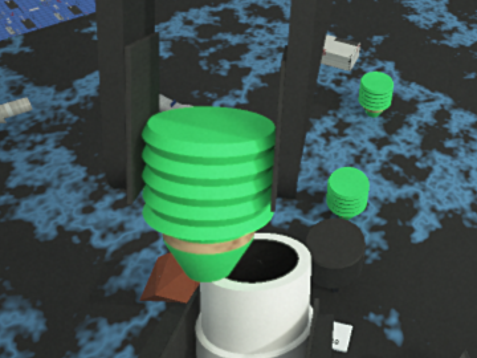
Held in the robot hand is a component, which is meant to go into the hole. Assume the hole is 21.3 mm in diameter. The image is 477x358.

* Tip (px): (208, 269)
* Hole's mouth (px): (256, 259)
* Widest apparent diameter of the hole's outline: 84 px
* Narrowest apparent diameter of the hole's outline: 43 px
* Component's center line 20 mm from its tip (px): (211, 195)
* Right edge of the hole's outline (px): (297, 256)
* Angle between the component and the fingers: 0°

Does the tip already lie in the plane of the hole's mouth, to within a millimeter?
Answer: Yes
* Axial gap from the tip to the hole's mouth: 0.5 mm
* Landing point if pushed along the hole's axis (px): (208, 271)
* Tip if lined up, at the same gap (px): (256, 257)

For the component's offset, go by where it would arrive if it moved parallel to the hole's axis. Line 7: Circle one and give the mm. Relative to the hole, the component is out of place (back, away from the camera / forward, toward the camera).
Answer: Forward, toward the camera, 4.0 mm

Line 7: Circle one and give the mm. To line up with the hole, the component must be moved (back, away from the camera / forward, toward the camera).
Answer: Back, away from the camera, 4.0 mm

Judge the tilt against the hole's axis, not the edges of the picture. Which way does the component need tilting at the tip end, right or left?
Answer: Right

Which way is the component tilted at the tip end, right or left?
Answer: Left
